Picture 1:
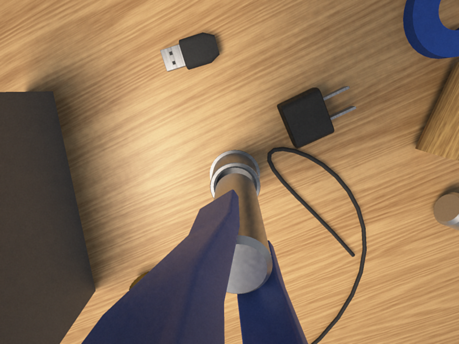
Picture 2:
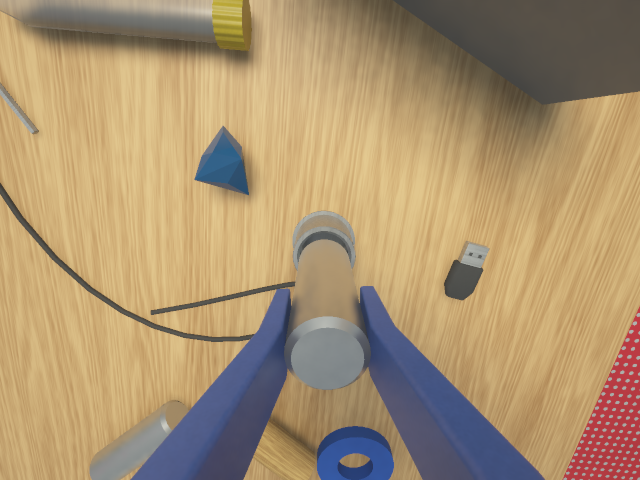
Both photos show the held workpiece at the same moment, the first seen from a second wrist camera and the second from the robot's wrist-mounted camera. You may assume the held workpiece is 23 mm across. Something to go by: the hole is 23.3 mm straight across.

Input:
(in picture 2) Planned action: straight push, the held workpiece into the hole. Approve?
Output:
Yes. It's lined up and straight, so guide it straight in.
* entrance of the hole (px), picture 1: [235, 187]
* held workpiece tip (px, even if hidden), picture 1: [235, 191]
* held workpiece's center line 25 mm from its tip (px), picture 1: [236, 210]
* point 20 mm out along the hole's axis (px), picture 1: [235, 200]
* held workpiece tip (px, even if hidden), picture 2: [324, 262]
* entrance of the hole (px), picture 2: [324, 257]
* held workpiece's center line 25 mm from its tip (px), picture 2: [325, 285]
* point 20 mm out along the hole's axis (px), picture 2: [324, 273]
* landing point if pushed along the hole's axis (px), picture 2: [324, 257]
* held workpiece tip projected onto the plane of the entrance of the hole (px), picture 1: [235, 187]
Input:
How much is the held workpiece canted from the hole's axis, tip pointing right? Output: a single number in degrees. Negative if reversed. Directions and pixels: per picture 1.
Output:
0.0
